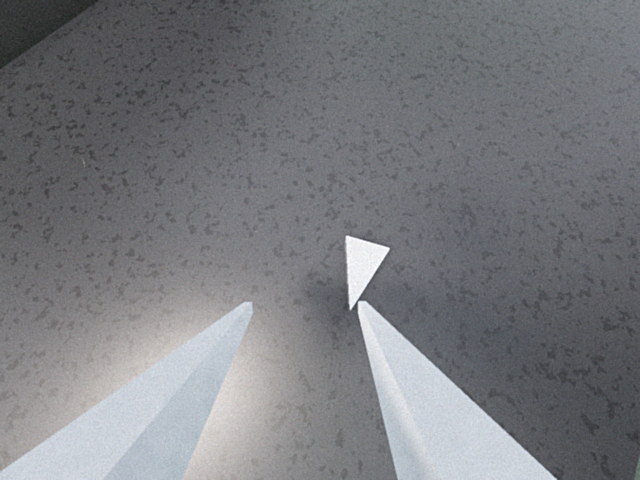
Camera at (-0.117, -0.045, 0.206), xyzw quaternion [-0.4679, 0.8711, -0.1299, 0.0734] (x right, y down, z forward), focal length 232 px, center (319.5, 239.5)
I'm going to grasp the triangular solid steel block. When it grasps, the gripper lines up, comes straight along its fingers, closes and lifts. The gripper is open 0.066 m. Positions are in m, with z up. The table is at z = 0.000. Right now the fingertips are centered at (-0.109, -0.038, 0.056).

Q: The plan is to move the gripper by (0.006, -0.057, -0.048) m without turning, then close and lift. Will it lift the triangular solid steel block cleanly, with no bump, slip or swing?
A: Yes

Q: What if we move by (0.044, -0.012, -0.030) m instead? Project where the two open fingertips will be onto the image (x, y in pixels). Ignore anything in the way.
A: (249, 251) and (331, 251)

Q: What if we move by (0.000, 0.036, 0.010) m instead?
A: (189, 344) and (308, 343)
